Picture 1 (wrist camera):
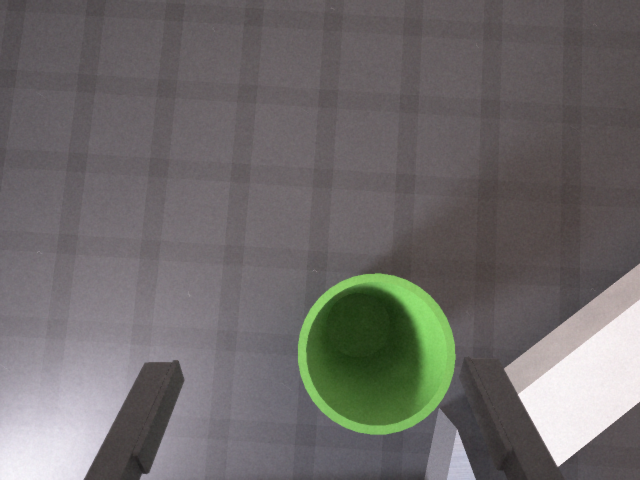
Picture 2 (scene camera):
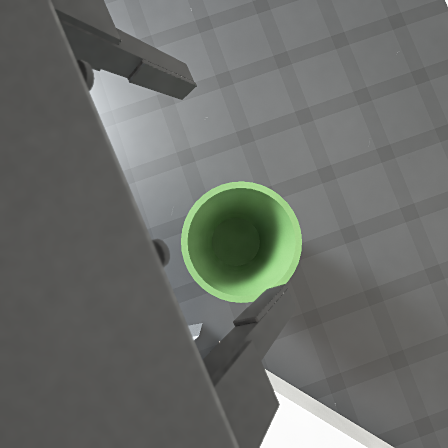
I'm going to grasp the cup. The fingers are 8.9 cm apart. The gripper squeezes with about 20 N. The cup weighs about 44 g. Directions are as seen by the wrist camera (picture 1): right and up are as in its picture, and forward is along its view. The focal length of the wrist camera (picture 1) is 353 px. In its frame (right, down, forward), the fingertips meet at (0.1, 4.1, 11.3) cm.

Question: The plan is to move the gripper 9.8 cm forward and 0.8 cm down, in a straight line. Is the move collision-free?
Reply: No

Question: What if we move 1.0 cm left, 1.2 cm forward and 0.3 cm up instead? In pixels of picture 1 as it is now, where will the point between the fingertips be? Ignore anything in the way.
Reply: (294, 346)

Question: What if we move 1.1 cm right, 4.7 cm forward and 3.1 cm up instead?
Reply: (345, 262)
